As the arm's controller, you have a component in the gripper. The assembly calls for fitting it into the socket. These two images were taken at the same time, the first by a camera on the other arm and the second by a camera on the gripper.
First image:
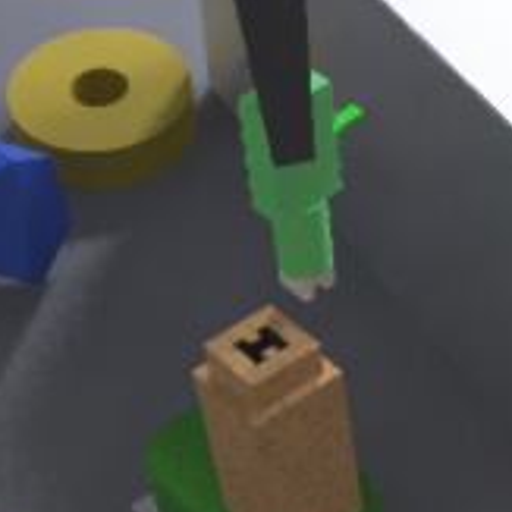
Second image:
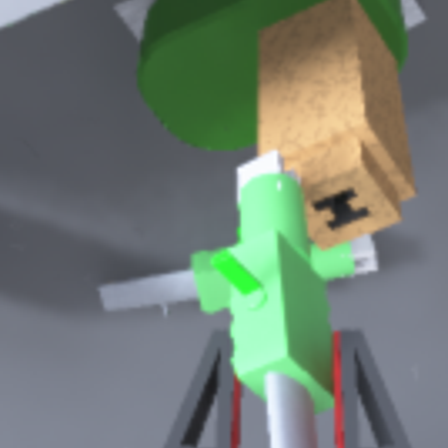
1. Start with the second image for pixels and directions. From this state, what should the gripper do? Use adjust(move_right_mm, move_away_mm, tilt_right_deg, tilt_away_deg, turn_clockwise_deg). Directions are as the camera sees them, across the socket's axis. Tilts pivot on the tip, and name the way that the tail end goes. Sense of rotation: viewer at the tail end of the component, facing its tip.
adjust(9.7, 9.6, -3, 1, 3)
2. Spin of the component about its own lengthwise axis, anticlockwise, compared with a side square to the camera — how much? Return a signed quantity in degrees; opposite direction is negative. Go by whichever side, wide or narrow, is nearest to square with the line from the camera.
28
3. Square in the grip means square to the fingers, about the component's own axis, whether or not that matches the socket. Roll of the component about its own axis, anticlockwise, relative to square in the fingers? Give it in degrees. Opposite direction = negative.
31
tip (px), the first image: (308, 284)
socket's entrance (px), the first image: (261, 344)
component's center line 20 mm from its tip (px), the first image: (296, 186)
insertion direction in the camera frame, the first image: [0.10, 0.68, 0.72]
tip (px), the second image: (269, 172)
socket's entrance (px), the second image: (341, 209)
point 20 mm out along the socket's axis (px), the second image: (349, 316)
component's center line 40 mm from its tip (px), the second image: (291, 407)
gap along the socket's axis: 1.6 mm
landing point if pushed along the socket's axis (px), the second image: (269, 163)
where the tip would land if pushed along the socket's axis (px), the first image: (309, 291)
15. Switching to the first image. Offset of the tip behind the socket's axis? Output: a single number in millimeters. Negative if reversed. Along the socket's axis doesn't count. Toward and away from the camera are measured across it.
10.3
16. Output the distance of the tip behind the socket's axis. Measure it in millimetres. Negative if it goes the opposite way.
10.3
